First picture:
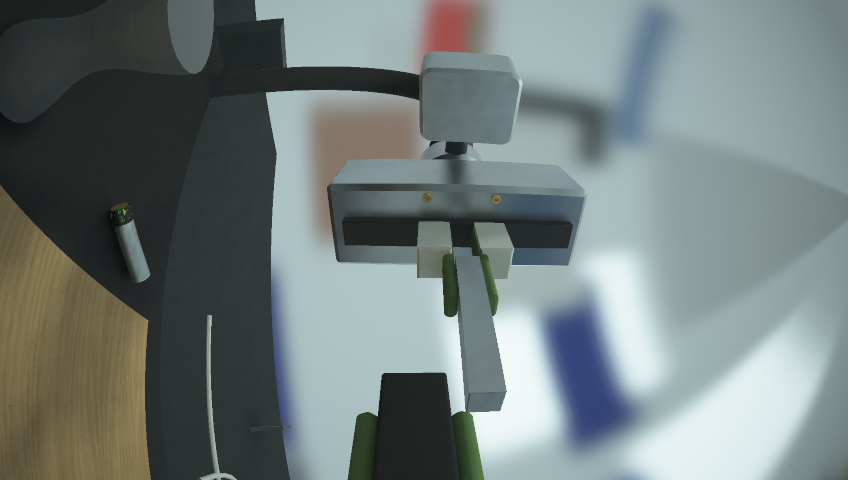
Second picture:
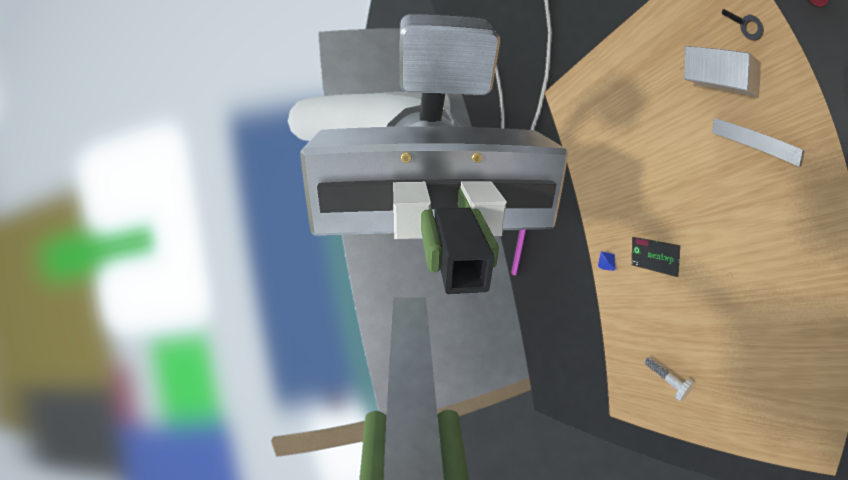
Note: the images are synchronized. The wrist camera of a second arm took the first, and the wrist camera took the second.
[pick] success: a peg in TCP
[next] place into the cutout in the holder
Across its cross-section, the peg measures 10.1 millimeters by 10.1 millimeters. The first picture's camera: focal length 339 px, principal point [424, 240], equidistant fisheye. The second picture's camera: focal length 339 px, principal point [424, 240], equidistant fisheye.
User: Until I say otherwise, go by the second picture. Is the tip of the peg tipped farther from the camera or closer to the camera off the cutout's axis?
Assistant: farther
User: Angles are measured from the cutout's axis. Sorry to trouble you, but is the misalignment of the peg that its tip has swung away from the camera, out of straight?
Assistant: Yes
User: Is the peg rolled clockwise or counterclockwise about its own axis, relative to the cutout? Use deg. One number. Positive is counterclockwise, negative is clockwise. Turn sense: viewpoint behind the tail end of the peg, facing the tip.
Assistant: 0
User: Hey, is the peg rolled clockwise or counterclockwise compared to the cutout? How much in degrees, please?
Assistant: 0°
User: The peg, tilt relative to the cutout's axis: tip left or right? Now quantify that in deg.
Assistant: right, 1°
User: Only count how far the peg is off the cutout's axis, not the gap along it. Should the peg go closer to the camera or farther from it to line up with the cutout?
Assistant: Closer
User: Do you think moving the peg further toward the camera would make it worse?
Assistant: No
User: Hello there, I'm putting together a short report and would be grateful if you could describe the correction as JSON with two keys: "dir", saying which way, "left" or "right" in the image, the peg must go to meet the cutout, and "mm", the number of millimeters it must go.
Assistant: {"dir": "right", "mm": 20.8}
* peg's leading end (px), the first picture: [485, 403]
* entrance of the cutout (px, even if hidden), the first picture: [414, 394]
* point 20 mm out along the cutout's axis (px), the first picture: [413, 344]
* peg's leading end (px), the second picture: [409, 310]
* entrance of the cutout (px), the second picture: [469, 275]
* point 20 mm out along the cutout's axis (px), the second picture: [483, 318]
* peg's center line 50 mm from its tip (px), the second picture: [412, 443]
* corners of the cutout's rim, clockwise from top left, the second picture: [454, 261], [487, 260], [483, 287], [451, 289]
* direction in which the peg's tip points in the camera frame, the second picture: [-0.04, -0.37, 0.93]
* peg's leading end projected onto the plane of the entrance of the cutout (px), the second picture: [409, 301]
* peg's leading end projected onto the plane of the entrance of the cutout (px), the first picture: [488, 415]
